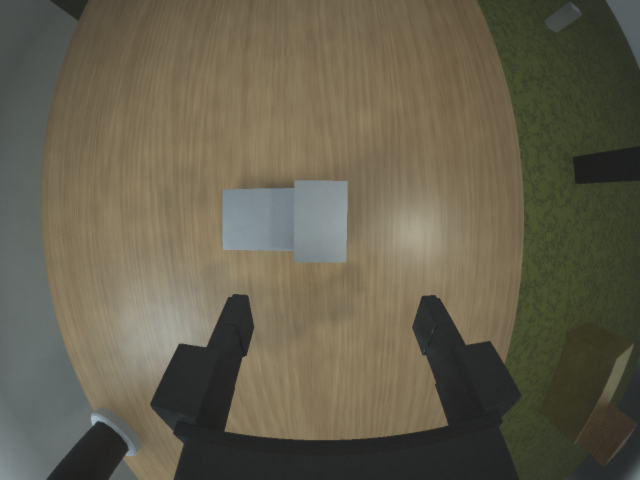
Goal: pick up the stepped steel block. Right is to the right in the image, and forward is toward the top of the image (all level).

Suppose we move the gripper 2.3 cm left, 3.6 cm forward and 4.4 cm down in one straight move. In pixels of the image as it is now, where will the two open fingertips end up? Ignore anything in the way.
(233, 239) and (365, 241)

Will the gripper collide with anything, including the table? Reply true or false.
false
